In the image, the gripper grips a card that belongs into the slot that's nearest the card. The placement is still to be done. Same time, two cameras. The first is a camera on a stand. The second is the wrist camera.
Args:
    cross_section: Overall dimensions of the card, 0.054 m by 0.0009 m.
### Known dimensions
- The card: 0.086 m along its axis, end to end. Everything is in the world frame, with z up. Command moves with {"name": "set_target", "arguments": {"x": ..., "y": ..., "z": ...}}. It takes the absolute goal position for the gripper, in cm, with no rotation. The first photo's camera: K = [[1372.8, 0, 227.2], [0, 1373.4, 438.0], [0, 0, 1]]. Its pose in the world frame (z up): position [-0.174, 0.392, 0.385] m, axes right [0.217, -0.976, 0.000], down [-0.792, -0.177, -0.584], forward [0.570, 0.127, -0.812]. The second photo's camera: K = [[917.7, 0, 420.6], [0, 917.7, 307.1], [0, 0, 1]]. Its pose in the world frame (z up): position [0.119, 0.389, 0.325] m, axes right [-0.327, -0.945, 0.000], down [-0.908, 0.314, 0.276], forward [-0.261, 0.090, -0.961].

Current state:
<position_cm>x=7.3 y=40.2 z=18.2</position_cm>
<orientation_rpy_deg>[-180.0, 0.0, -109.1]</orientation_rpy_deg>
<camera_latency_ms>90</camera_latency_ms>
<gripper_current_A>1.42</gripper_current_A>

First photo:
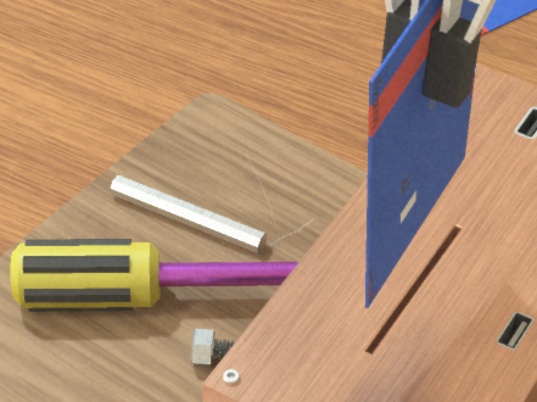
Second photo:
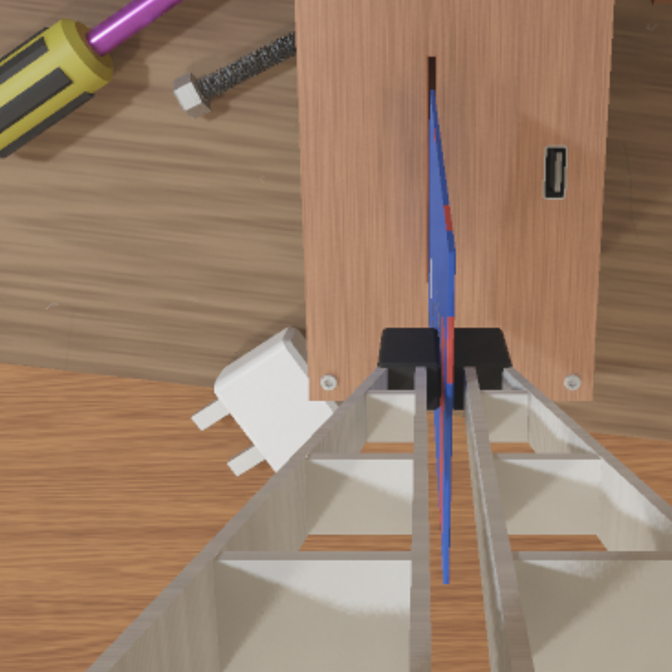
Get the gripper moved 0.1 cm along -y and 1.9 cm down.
{"name": "set_target", "arguments": {"x": 7.3, "y": 40.1, "z": 16.3}}
